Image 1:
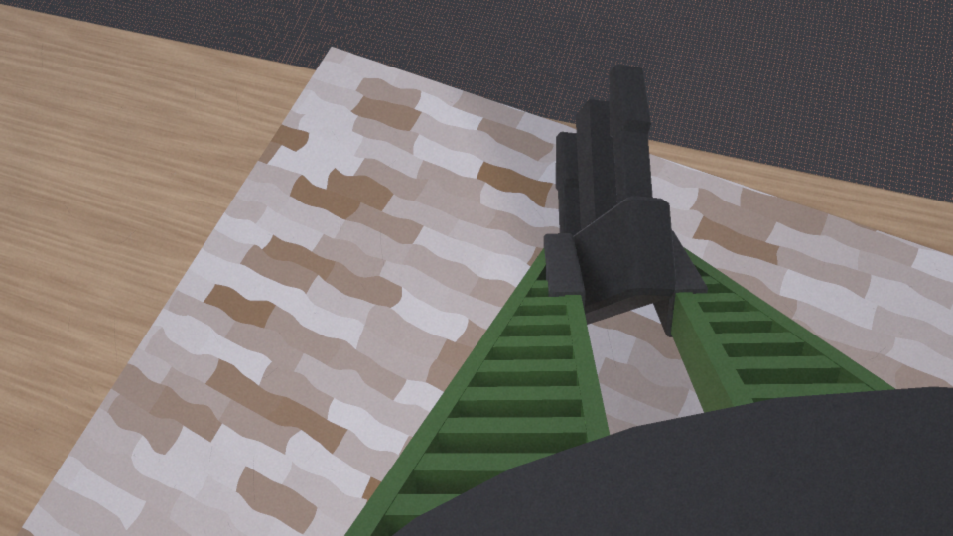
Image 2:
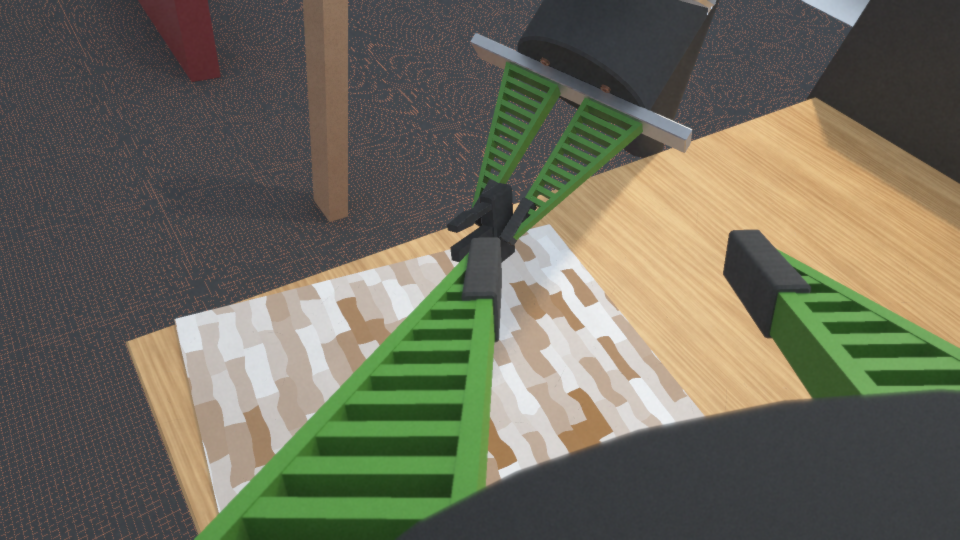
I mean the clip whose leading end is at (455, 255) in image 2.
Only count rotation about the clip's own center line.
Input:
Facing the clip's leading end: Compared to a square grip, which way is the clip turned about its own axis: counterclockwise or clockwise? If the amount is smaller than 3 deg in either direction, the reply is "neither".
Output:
counterclockwise
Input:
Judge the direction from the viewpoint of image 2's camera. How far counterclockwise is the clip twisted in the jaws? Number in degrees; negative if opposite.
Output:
18
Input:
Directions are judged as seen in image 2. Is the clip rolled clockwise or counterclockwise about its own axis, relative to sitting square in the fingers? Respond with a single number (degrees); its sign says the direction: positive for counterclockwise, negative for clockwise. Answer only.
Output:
18
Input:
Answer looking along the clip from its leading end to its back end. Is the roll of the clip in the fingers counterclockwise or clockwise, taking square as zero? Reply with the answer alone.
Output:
counterclockwise
